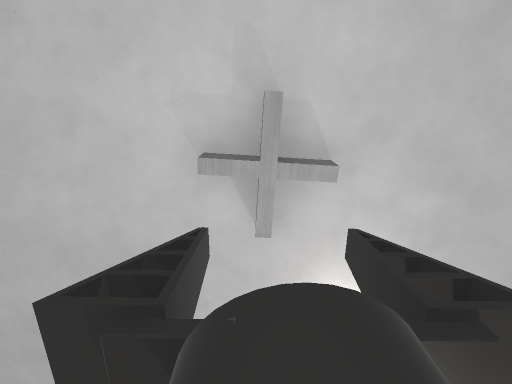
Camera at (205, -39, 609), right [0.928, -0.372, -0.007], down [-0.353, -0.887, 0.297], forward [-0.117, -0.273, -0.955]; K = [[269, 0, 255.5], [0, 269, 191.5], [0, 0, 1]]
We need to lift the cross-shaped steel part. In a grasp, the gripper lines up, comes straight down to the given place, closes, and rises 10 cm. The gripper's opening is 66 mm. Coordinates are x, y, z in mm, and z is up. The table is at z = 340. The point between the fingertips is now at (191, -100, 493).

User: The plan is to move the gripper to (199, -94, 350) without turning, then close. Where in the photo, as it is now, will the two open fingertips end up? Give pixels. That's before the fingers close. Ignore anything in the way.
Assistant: (240, 165) and (307, 165)

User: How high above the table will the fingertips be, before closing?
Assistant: 10 mm

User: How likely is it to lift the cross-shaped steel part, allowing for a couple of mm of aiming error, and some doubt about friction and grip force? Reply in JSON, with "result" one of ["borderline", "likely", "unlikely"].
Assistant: {"result": "unlikely"}
